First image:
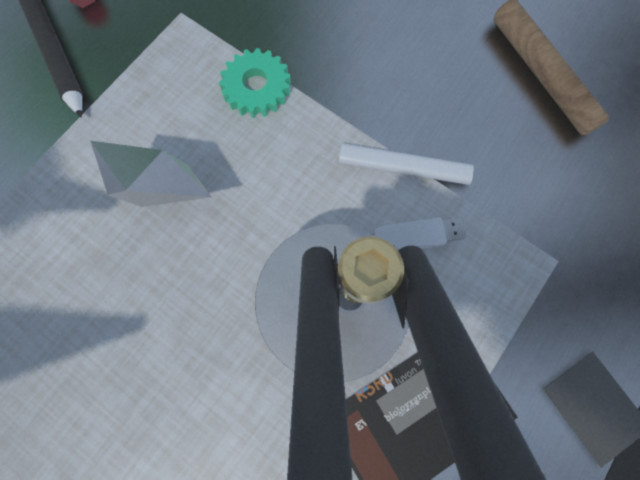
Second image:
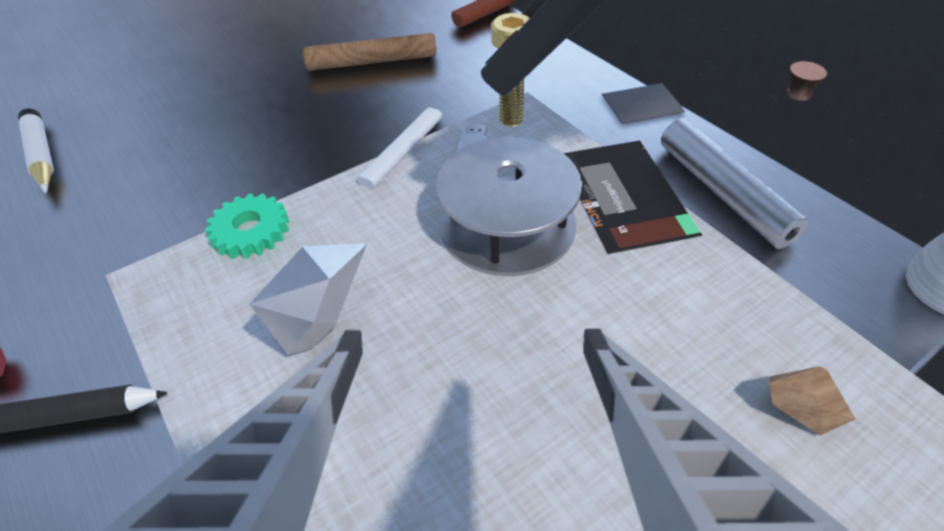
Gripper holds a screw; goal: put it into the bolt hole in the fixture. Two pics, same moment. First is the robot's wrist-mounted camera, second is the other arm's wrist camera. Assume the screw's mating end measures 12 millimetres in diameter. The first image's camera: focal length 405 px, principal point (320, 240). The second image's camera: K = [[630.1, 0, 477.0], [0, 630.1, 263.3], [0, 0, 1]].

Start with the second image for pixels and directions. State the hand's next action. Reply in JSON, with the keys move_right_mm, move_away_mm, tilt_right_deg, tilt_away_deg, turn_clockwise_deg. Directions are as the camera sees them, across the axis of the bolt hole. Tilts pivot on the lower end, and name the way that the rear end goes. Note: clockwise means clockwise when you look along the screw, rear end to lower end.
{"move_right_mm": -0.1, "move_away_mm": -0.2, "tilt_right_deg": 0, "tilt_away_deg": 0, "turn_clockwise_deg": 0}
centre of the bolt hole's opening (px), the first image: (350, 296)
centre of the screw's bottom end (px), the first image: (356, 288)
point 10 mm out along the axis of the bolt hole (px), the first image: (351, 294)
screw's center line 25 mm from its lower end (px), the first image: (362, 279)
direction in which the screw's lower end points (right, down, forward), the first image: [0.00, 0.23, 0.97]
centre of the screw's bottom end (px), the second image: (511, 119)
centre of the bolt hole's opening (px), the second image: (510, 170)
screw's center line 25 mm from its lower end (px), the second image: (511, 74)
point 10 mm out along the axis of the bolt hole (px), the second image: (510, 155)
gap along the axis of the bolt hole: 31.8 mm
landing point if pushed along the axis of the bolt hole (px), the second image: (510, 170)
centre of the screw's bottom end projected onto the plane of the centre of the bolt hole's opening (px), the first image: (350, 296)
